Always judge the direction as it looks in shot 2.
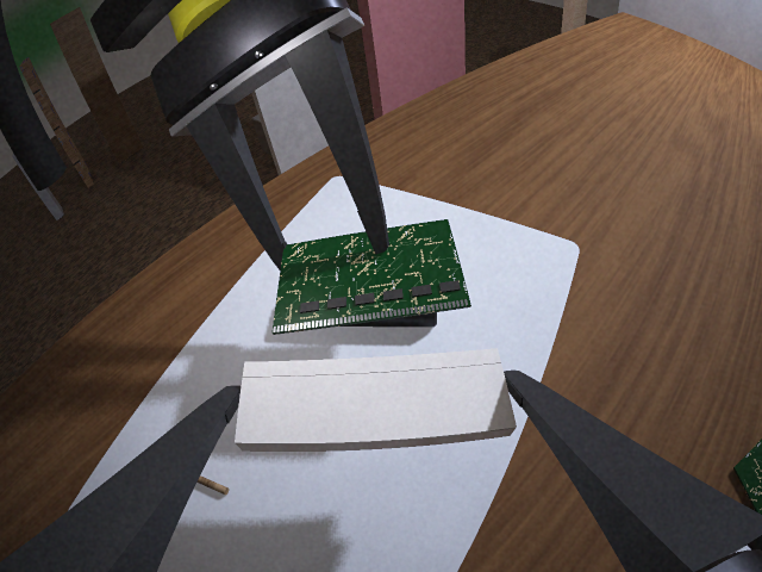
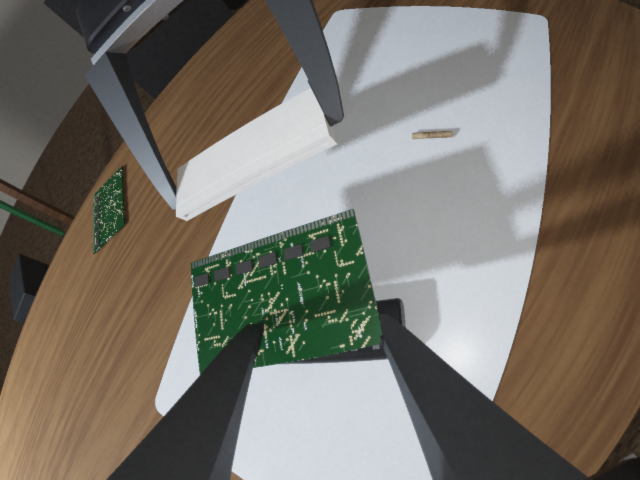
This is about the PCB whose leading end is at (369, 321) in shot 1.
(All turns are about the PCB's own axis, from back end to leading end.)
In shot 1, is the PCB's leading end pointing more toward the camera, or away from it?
toward
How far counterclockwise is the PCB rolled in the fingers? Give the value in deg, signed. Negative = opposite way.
20
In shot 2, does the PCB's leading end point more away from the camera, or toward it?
away
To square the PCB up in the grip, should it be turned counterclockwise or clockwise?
clockwise
